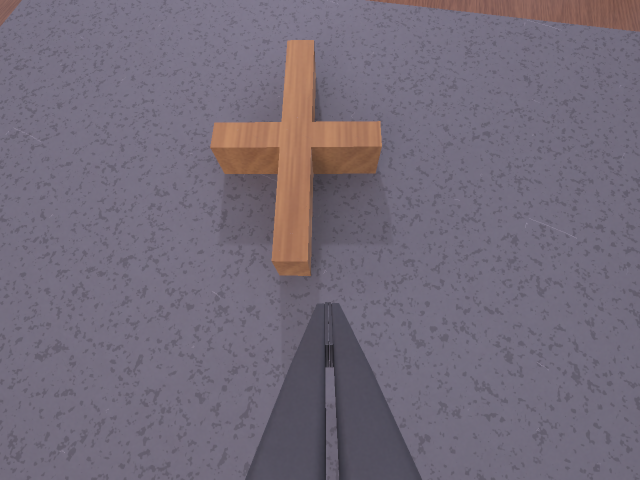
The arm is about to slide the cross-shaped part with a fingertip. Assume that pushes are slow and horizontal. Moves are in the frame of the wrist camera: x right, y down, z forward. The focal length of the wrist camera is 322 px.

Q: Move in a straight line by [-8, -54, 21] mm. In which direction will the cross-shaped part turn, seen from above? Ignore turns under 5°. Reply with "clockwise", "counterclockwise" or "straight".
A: straight

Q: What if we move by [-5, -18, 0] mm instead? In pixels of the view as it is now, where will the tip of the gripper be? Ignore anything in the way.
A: [316, 274]

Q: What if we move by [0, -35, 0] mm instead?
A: [328, 237]
